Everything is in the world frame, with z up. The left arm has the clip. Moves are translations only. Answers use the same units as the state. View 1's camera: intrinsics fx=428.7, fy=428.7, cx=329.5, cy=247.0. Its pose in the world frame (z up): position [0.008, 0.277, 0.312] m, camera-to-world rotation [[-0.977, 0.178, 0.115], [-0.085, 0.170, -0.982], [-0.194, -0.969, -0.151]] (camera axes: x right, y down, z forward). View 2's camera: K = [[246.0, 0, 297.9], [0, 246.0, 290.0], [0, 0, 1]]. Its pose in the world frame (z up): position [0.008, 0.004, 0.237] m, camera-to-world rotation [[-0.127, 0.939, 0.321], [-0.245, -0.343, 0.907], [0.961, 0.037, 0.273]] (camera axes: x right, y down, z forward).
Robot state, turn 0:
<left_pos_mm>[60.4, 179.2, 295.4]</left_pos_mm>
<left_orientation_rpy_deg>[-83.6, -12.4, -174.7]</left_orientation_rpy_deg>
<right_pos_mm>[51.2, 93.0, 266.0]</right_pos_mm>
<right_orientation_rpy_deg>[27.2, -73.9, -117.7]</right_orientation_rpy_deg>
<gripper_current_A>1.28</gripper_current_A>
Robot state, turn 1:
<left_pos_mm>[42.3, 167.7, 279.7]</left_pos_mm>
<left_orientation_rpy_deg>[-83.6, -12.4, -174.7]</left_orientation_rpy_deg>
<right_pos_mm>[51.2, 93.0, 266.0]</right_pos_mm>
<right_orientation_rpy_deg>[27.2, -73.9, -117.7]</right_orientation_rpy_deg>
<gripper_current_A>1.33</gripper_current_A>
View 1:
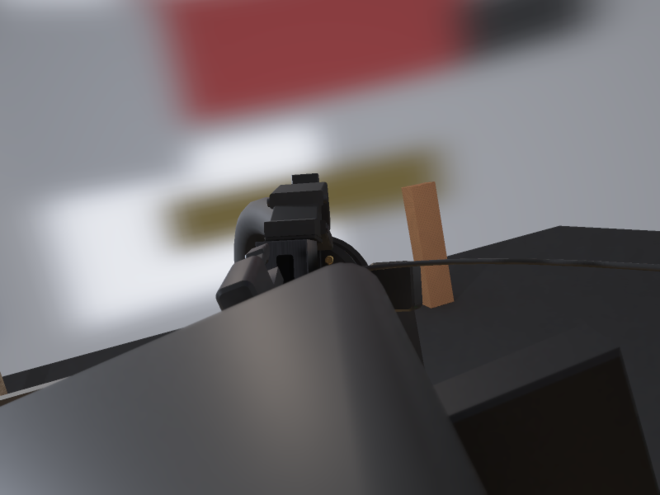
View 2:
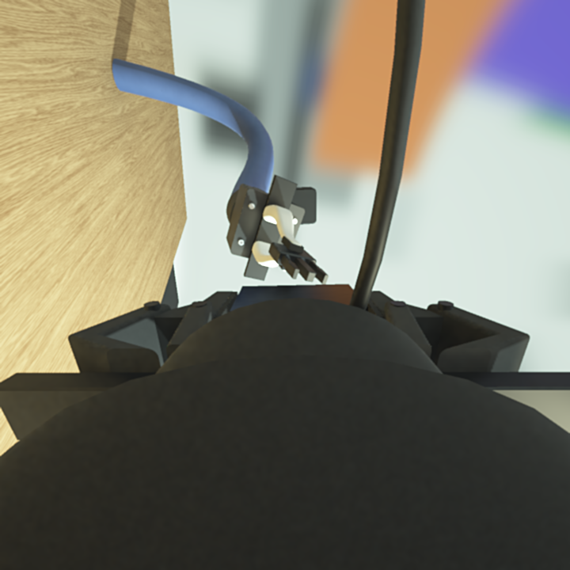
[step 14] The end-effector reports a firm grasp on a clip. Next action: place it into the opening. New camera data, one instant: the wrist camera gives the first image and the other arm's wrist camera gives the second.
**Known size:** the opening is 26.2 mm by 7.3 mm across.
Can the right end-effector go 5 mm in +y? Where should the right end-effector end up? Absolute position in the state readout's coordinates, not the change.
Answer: [51.2, 98.0, 266.0]
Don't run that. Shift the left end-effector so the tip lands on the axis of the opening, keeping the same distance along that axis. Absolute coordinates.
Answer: [46.1, 168.7, 274.5]
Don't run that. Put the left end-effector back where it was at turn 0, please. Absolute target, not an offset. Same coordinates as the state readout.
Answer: [60.4, 179.2, 295.4]
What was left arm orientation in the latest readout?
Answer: [-83.6, -12.4, -174.7]
